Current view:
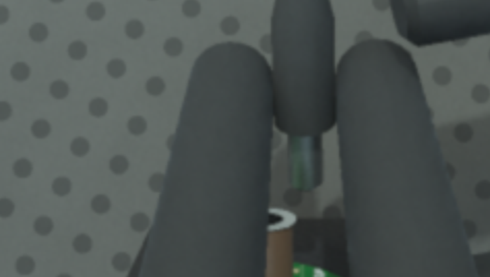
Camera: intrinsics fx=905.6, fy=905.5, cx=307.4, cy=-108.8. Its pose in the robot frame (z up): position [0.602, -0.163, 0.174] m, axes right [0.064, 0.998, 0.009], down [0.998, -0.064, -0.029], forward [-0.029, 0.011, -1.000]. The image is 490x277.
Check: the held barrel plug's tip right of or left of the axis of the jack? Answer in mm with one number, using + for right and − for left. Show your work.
Leading end at (306, 184), jack at (262, 219)
Gap along the axis ≈ 0.7 mm
Pushed straight in, it lands at (306, 188)
Its miss has a component of 43.7 px right
Scale that way ≈ 6.72 px/mm
Offset = 43.7 / 6.72 = 6.5 mm
Answer: 6.5
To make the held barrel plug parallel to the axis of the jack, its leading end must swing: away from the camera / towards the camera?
towards
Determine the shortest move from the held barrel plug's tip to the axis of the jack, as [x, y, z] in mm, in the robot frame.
[-0.3, -6.2, 14.2]
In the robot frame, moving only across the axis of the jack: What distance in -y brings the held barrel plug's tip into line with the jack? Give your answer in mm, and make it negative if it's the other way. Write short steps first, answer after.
Move right ≈ -6.5 mm, along [0.05, 1.00, -0.02]
Move away from the camera ≈ -14.0 mm, along [0.00, -0.02, -1.00]
y: -6.5 × 1.0 + -14.0 × -0.02 = -6.2 mm
Answer: 6.2
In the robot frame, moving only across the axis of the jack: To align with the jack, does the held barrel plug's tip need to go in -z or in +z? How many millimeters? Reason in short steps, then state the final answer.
Move right ≈ -6.5 mm, along [0.05, 1.00, -0.02]
Move away from the camera ≈ -14.0 mm, along [0.00, -0.02, -1.00]
z: -6.5 × -0.02 + -14.0 × -1.0 = 14.1 mm
Answer: 14.1 mm +z
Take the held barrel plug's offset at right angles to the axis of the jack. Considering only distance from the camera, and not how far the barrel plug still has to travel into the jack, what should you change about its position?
Move it closer to the camera
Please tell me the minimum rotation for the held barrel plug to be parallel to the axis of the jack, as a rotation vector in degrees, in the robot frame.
[-1, -16, -1]
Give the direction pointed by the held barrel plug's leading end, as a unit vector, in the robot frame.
[0.96, -0.04, -0.28]
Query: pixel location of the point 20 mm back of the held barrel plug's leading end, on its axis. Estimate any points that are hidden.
(303, 67)
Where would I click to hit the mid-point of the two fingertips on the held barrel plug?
(304, 88)
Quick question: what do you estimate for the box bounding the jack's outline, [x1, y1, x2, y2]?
[241, 212, 283, 226]
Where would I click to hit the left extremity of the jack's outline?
(241, 219)
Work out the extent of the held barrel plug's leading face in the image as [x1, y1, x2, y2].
[293, 177, 318, 191]
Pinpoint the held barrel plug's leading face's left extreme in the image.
(293, 184)
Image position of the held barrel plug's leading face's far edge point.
(305, 177)
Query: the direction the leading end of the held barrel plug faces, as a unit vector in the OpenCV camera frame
[0.02, 0.97, 0.25]
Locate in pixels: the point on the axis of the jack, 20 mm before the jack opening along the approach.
(261, 76)
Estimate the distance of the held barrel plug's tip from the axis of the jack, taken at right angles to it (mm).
15.5
